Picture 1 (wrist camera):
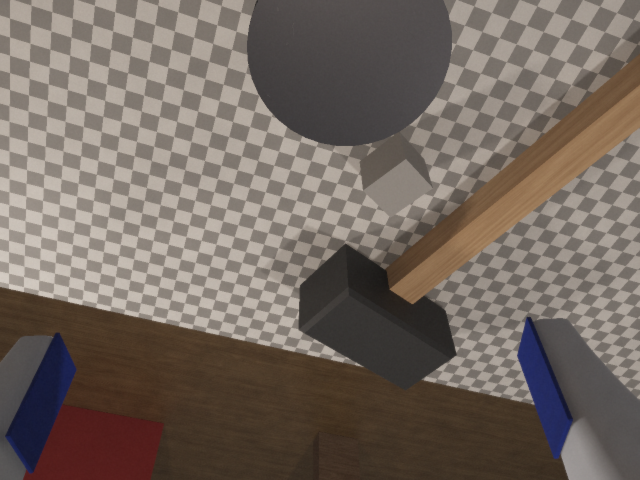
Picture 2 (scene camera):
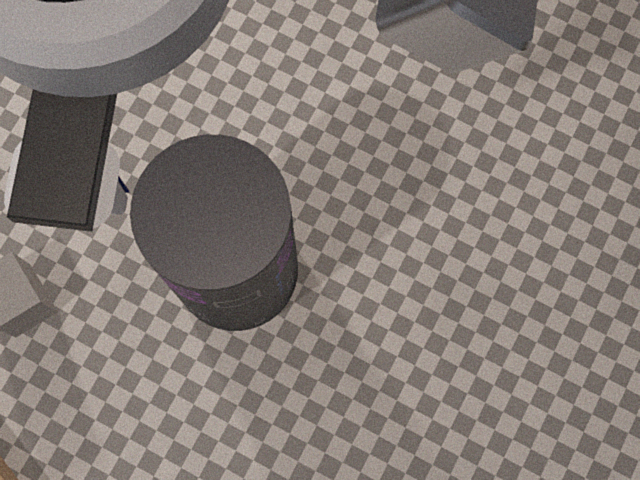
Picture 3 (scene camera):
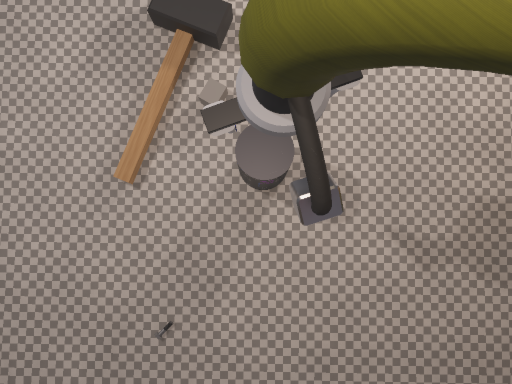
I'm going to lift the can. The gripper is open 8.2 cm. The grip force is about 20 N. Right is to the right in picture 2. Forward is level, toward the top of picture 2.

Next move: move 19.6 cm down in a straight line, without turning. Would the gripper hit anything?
Yes
